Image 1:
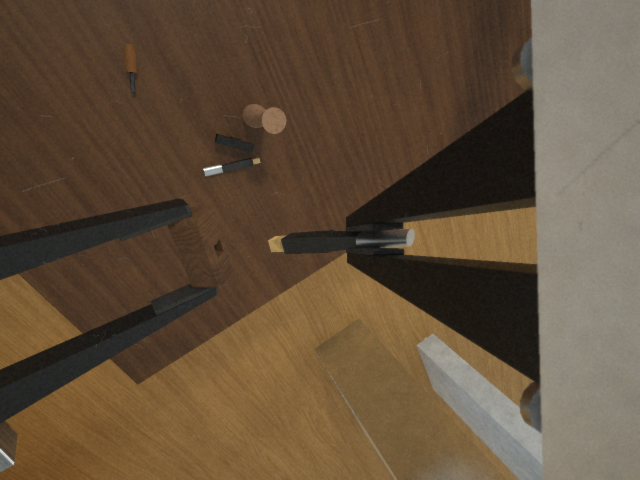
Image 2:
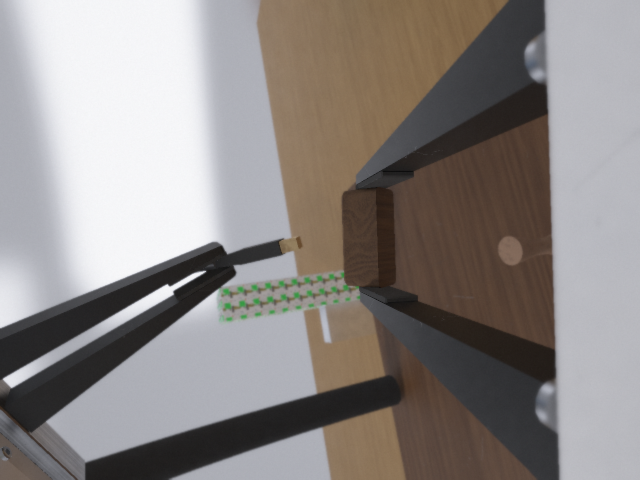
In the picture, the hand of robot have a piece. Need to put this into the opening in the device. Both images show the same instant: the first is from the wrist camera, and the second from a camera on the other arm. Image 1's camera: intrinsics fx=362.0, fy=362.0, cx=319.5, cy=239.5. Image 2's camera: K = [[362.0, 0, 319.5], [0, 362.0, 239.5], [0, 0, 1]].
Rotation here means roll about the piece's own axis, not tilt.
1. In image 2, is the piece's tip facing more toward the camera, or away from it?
toward

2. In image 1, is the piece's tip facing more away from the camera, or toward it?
away

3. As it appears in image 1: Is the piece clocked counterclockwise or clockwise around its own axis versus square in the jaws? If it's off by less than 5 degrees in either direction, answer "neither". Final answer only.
counterclockwise

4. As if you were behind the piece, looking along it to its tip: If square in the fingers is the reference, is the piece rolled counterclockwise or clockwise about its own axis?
counterclockwise
